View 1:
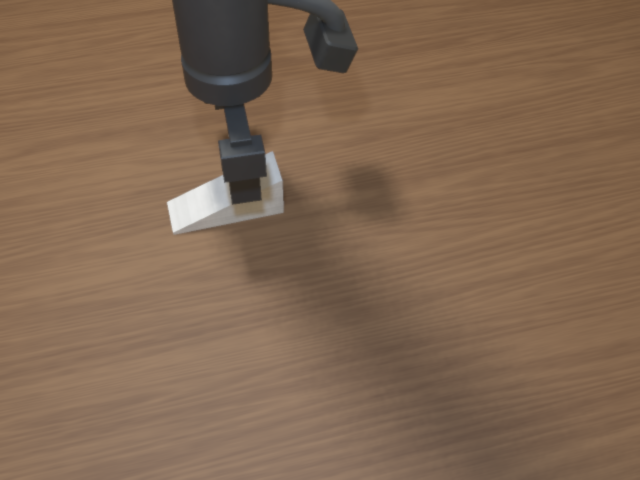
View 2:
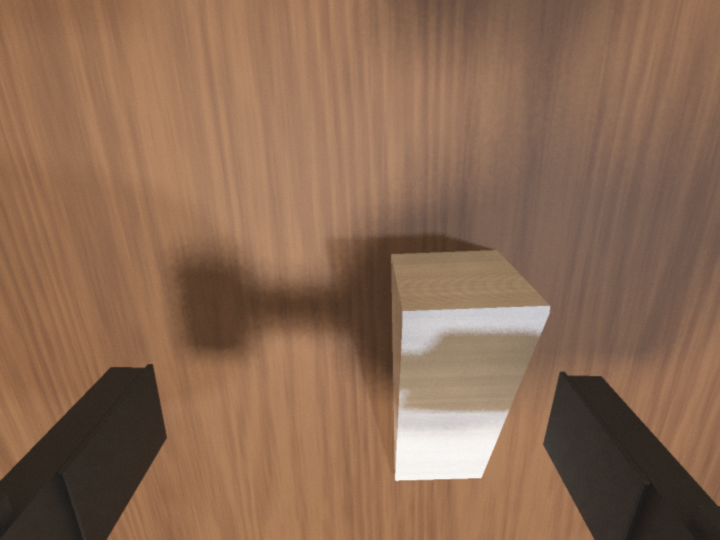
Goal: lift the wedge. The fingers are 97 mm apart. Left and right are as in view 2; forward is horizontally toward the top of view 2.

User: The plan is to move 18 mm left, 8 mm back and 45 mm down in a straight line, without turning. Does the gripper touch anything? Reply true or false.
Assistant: true
